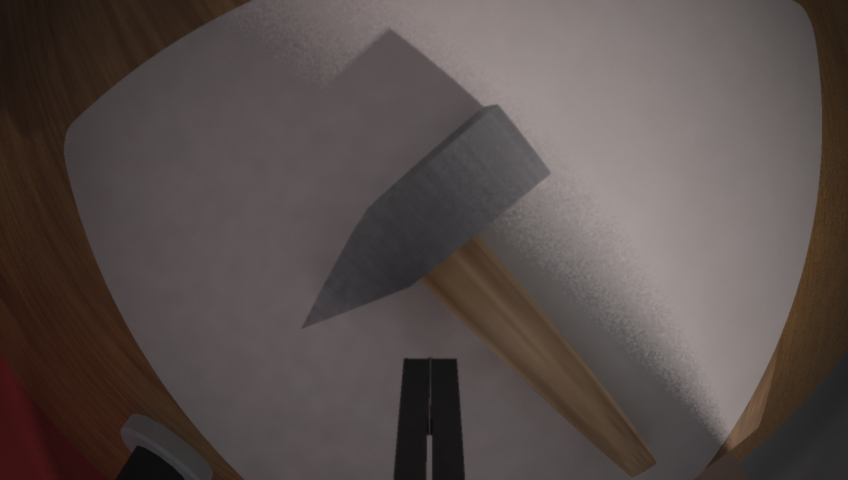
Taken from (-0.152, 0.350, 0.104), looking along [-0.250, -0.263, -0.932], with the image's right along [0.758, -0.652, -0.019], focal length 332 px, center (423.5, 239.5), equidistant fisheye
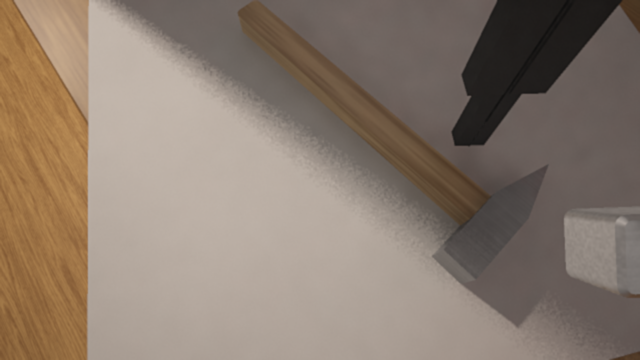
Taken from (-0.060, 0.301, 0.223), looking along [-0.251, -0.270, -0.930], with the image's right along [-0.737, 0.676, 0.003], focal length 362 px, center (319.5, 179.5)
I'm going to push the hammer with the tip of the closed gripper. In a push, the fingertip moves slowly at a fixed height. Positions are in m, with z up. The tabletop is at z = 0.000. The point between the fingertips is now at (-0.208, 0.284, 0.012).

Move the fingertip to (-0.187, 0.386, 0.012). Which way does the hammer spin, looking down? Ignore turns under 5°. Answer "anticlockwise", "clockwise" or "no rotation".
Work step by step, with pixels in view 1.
The push goes from (430, 367) to (262, 111).
In view 1, it goes mostly up.
The center of mass is at (458, 255).
The push's line passes left of the center of mass.
Pushing up, left of the center of mass, turns it clockwise.
Answer: clockwise

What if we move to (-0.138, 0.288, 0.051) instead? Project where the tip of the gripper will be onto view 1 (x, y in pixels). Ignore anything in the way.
(651, 309)

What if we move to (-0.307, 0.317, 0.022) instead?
(228, 420)
